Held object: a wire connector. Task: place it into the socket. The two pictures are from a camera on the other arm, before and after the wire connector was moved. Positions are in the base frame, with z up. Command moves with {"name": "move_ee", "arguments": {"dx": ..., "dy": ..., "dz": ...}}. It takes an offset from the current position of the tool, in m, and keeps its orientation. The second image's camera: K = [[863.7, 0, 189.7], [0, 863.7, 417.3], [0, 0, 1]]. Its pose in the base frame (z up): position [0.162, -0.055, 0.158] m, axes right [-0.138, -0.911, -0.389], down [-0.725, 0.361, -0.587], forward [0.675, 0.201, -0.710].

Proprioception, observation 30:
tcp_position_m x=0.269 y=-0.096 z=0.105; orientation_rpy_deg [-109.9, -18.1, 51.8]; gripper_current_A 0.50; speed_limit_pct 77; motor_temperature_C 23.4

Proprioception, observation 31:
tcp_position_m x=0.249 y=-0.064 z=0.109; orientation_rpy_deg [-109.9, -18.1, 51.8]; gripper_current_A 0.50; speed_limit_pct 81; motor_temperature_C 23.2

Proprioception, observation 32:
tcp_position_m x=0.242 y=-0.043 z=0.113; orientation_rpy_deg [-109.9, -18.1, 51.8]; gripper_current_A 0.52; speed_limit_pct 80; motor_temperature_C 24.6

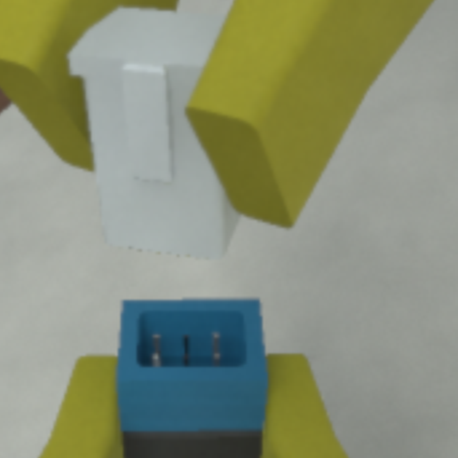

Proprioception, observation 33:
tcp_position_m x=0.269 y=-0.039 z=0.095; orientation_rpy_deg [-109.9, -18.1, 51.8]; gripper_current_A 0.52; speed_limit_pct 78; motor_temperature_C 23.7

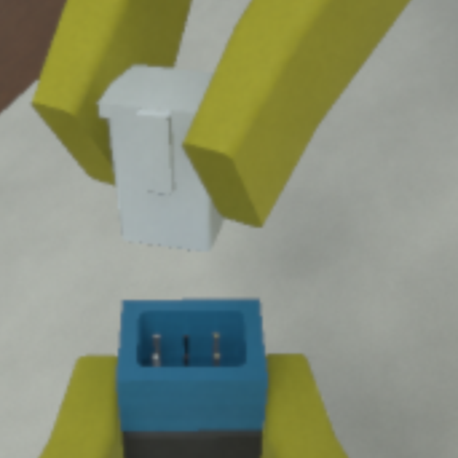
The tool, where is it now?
x=0.269 y=-0.039 z=0.095
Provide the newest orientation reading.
[-109.9, -18.1, 51.8]
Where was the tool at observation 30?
x=0.269 y=-0.096 z=0.105
